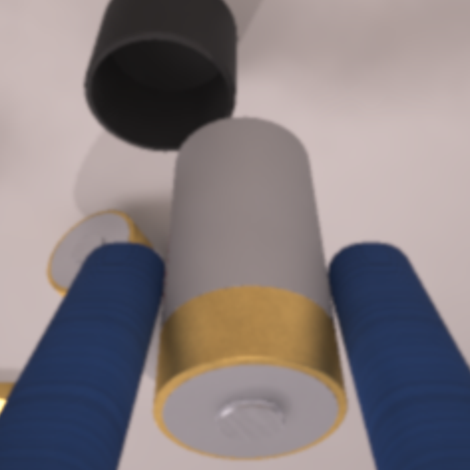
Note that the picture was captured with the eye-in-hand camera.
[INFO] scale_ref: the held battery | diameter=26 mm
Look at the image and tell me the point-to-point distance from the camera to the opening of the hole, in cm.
12.7 cm
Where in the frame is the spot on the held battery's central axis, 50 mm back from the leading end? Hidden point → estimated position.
(250, 415)
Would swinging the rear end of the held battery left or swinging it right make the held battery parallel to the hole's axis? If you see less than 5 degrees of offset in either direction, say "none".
none
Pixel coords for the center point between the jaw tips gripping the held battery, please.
(246, 269)
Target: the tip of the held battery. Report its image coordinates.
(242, 170)
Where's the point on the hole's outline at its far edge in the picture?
(159, 148)
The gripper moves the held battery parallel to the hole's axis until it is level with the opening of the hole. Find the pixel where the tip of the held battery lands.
(242, 139)
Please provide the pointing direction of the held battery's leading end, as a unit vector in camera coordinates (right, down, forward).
[-0.03, -0.63, 0.78]
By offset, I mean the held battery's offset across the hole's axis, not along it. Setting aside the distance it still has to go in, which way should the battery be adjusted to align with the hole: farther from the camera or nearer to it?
Nearer
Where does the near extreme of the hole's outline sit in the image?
(161, 39)
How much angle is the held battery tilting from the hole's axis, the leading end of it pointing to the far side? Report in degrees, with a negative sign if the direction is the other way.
4
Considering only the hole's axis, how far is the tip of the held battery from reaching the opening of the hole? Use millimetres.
8.7 mm
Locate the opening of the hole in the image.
(160, 97)
